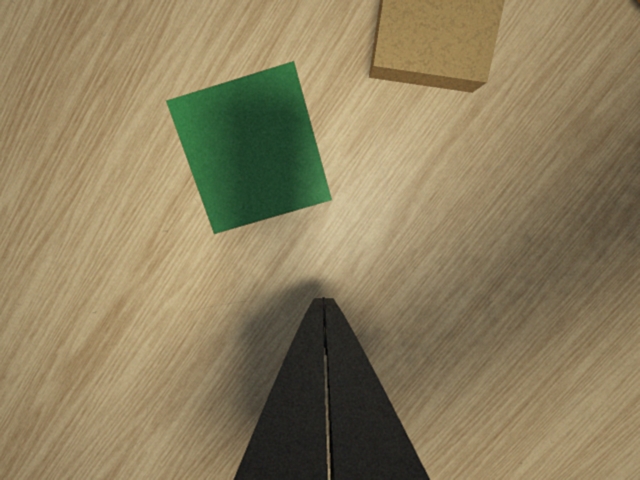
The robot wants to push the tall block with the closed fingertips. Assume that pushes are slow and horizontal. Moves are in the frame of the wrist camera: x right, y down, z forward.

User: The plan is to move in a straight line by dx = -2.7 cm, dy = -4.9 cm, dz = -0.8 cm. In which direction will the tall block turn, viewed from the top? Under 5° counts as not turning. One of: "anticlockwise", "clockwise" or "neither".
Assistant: clockwise
